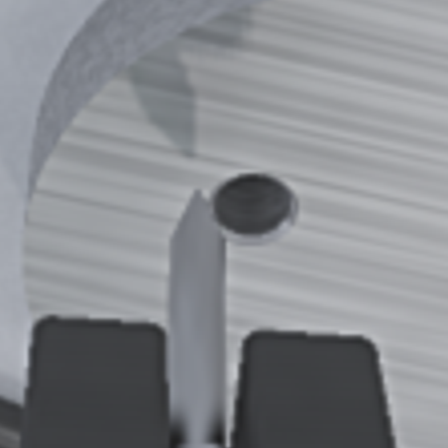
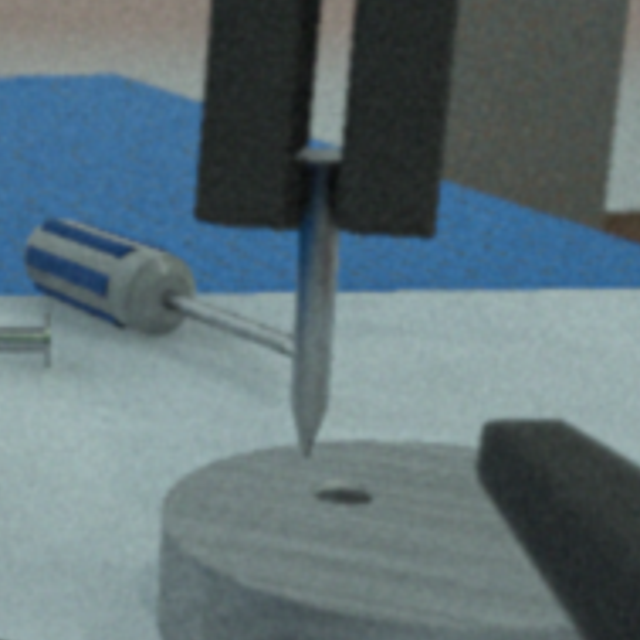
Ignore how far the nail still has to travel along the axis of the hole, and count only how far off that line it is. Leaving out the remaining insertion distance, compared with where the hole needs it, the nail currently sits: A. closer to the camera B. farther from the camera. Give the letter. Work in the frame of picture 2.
B

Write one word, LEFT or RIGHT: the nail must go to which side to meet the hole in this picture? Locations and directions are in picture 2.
RIGHT
